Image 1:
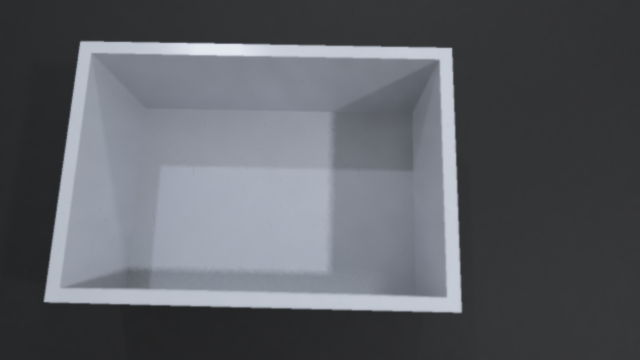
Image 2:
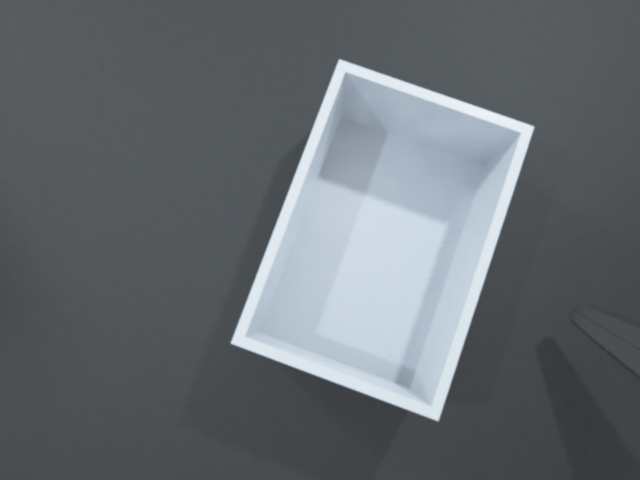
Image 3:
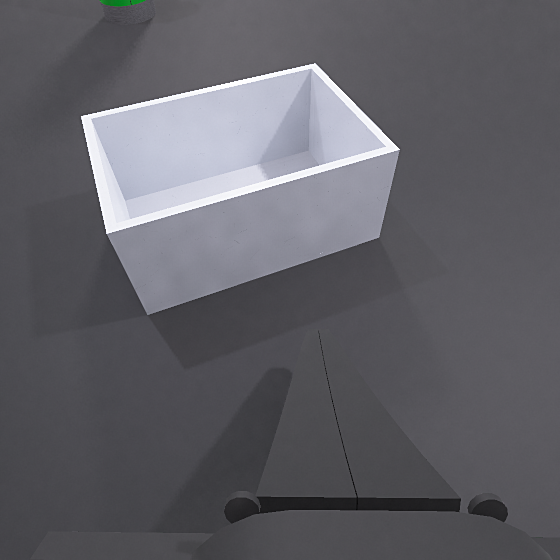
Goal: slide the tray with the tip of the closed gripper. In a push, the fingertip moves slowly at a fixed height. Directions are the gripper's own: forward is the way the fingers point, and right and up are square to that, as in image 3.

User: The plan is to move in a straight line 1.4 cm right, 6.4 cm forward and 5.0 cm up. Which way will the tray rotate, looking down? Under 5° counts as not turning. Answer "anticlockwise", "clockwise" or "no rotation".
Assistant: anticlockwise
